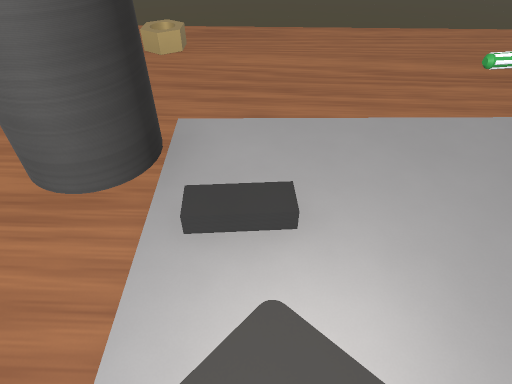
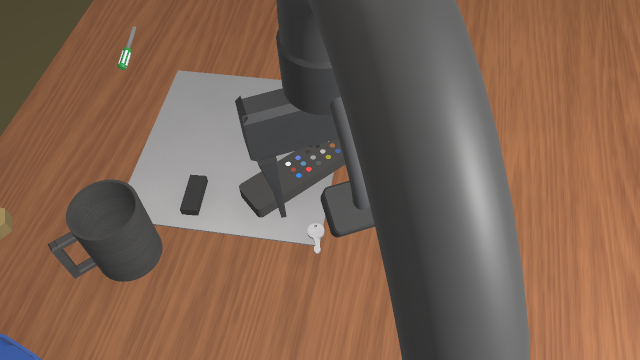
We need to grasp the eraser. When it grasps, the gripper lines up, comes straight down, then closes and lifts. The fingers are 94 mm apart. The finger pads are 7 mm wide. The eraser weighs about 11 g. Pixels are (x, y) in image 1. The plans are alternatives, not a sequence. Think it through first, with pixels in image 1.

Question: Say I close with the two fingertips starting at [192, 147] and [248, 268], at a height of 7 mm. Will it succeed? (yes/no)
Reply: Way in: clear.
The fingers overlap it by 5 mm from their tips.
Width at the pads: 25 mm
Once gripped, the pads press on it about 20° from head-on.
Weight: about 11 g
Center of mass: [240, 206], 10 mm horizontally from the middle of where it's gripped
The pads can hold that.
Answer: yes

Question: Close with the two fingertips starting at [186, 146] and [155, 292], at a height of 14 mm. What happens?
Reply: Way in: clear.
Between the pads: nothing. They close 2 mm short of it.
Answer: The fingers miss it, and close on air.
